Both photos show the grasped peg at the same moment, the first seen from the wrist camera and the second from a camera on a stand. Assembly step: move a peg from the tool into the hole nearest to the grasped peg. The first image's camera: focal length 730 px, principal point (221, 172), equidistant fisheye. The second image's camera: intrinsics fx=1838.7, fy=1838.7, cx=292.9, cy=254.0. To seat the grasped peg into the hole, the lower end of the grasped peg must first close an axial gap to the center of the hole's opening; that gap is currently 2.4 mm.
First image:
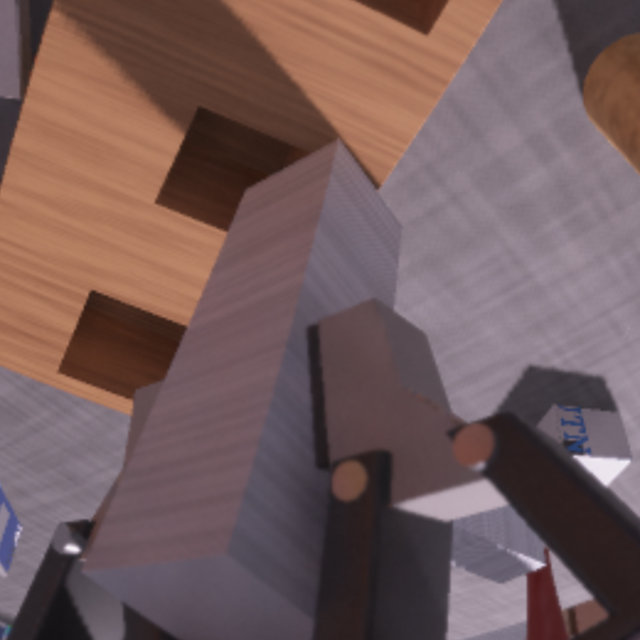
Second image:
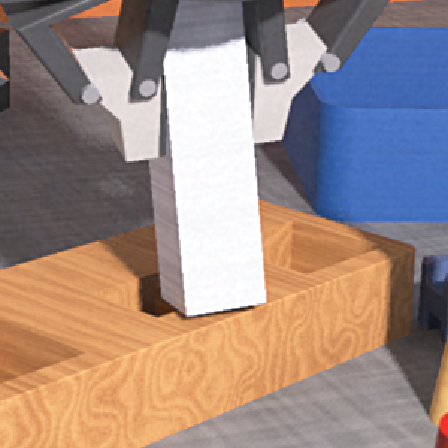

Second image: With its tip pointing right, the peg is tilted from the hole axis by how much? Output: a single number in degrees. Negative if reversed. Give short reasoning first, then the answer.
Tip at (213, 299)
50 mm back along its center line: (197, 119)
If it were straight, that would be at (218, 122)
The difference has a component of 20.9 px left
At about 3.76 px/mm, that's 20.9 / 3.76 = 5.6 mm
Its tail end leans asin(5.6 / 50) = 6° that way, so its tip points right
=> 6

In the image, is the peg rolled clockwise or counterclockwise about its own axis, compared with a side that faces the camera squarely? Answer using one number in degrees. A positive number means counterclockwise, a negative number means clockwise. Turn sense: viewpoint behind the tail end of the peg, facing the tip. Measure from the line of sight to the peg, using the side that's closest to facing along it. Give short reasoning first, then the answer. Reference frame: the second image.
Across its tip, its midline runs from (174, 306) to (251, 292)
Square to the camera, that would run from (172, 303) to (253, 295)
So it's rolled about 18° counterclockwise
=> 18

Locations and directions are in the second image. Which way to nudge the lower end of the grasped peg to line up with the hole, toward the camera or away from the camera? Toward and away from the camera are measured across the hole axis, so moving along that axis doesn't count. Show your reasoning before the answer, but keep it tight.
The second image: tip at (213, 299), hole at (156, 294)
The first image: tip at (323, 207), hole at (235, 181)
Let g be the gap along the axis, d the offset away from the second image's camera, and s the offset to the right in the second image
s ≈ 15.6 mm
In the second image it looks -1.1 mm out along the axis: 0.94 g + 0.35 d - 0.01 s = -1.1
In the first image it looks 2.0 mm out along the axis: 0.59 g - 0.71 d - 0.38 s = 2.0
Solving: g = 2.4 mm, d = -9.2 mm
=> Away

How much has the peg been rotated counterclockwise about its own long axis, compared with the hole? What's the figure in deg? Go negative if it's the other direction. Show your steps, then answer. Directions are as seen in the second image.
Across its tip, its midline runs from (174, 306) to (251, 292)
Matched to the hole, that would run from (184, 309) to (240, 289)
So it's rolled about 28° clockwise
=> -28

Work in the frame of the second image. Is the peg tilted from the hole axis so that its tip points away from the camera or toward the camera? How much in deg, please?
5° toward

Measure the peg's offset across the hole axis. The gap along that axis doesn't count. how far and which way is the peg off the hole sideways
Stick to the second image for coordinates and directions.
15.6 mm right
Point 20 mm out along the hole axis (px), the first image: (223, 247)
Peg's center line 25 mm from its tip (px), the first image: (303, 289)
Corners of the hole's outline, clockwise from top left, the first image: (198, 105), (322, 157), (266, 248), (153, 203)
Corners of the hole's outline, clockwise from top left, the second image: (91, 293), (156, 272), (221, 295), (157, 317)
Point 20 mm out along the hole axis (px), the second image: (158, 226)
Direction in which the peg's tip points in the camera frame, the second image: [0.07, 0.97, 0.24]
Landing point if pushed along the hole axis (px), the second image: (212, 307)
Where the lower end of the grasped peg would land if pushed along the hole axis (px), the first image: (323, 200)

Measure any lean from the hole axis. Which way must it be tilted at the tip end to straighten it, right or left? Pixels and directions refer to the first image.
left

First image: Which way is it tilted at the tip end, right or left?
right

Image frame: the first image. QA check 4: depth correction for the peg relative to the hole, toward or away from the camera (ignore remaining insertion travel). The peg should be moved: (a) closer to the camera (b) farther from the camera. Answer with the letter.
a

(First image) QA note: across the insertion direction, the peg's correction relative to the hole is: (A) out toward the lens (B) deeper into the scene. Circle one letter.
A
